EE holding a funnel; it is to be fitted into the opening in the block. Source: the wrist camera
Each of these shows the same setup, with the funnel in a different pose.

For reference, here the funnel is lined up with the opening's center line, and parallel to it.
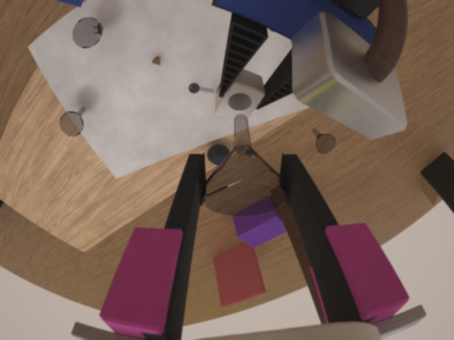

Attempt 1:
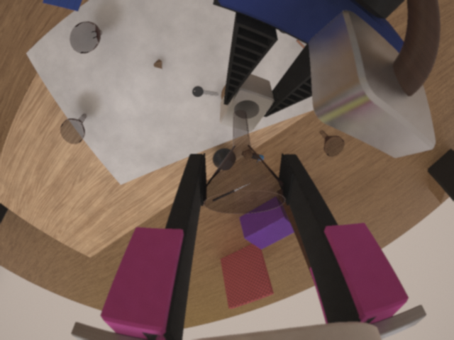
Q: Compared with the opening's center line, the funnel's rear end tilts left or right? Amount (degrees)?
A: 0 degrees

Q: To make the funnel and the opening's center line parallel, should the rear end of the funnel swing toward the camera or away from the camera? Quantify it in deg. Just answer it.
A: 7 degrees toward

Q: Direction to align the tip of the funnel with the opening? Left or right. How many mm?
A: 6.1 mm right

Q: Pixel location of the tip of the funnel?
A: (239, 114)

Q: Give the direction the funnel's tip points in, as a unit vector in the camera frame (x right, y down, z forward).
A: [-0.02, -0.91, 0.42]

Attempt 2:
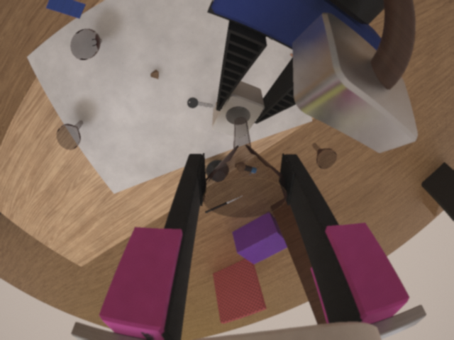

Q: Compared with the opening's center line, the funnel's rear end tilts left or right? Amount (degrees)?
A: 0 degrees

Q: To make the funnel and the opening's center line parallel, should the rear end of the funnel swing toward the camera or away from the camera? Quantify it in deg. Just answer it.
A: 0 degrees

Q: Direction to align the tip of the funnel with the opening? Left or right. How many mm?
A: 2.0 mm left

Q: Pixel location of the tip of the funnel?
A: (240, 121)

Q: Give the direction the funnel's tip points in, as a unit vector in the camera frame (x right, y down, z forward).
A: [0.00, -0.81, 0.58]

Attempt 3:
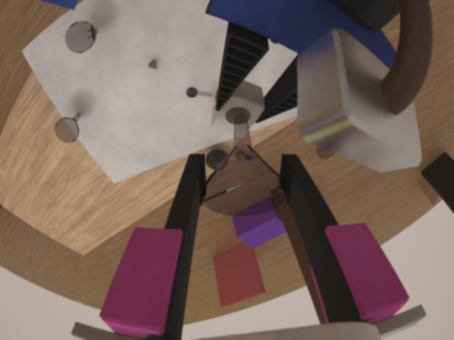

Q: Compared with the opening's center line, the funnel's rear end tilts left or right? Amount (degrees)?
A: 0 degrees

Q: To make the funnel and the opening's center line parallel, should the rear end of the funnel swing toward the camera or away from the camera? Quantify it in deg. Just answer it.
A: 0 degrees

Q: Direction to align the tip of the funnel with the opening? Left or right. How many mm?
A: 2.5 mm left

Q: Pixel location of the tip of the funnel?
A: (240, 118)

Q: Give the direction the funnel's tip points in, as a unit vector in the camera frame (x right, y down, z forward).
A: [0.00, -0.86, 0.52]

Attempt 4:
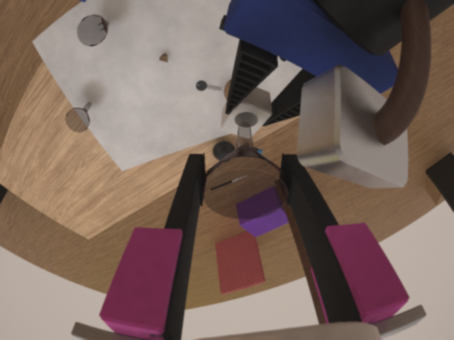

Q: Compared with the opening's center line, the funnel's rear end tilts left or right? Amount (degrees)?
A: 1 degree right

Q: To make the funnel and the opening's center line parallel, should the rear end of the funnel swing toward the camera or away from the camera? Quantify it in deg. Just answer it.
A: 15 degrees away

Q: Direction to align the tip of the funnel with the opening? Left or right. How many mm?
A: 1.7 mm right

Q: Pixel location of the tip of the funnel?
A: (244, 126)

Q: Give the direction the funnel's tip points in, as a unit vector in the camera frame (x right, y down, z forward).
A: [0.05, -0.73, 0.68]

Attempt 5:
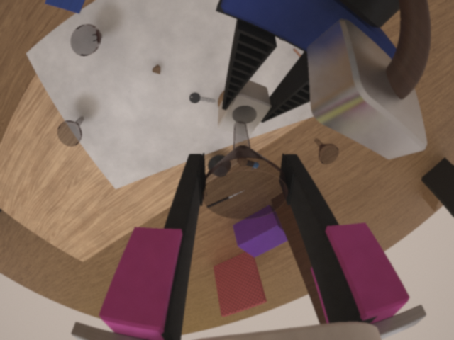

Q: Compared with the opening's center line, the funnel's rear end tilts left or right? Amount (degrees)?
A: 1 degree right

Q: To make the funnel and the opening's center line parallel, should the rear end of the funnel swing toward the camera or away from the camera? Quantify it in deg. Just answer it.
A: 8 degrees away

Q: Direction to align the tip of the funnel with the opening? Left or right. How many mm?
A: 4.4 mm right

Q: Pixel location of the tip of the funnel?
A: (240, 126)

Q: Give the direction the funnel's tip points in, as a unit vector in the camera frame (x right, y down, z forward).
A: [0.00, -0.74, 0.67]

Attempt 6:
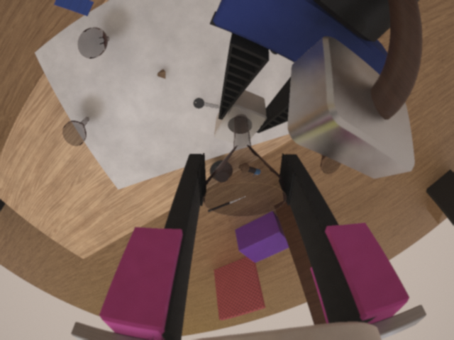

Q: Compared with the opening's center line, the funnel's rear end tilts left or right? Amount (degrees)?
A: 3 degrees right

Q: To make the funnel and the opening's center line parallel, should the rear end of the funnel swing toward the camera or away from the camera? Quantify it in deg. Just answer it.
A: 3 degrees toward

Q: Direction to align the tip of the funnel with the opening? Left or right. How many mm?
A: 0.7 mm left

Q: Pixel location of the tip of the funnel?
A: (240, 118)

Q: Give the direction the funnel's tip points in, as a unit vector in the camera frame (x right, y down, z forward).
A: [0.00, -0.85, 0.53]

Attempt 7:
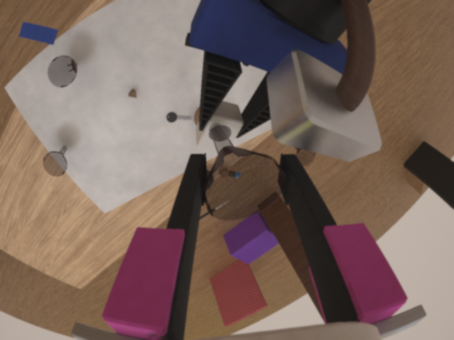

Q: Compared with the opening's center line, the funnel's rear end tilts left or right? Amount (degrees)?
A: 11 degrees right

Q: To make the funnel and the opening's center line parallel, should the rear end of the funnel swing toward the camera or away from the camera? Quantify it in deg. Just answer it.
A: 5 degrees away

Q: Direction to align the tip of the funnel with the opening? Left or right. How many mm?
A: 3.6 mm right

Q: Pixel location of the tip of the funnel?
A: (215, 128)

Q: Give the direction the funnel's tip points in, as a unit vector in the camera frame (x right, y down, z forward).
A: [-0.31, -0.70, 0.65]
